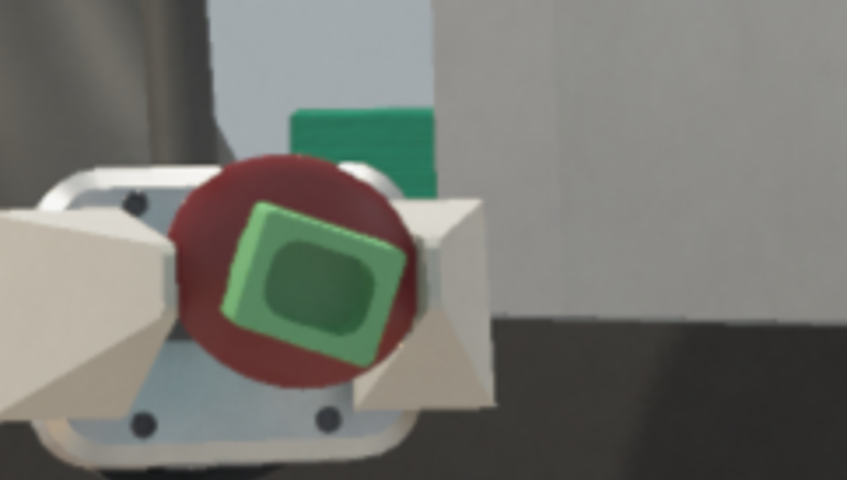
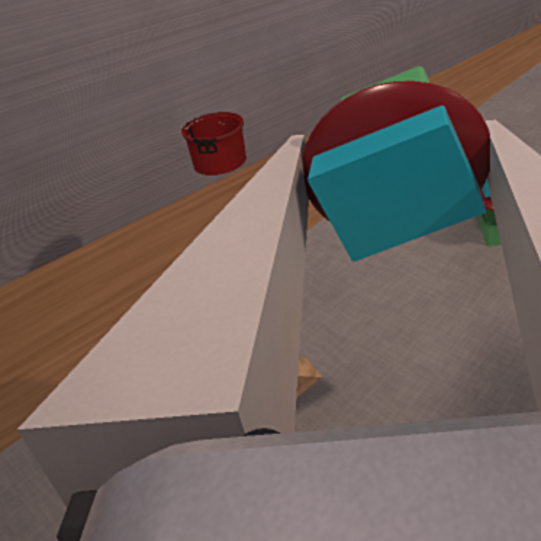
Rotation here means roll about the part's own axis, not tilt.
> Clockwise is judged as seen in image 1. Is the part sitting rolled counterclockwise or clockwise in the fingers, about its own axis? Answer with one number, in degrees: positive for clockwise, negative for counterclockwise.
19

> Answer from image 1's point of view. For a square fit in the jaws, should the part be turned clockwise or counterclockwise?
counterclockwise

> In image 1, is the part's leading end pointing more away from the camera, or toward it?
toward
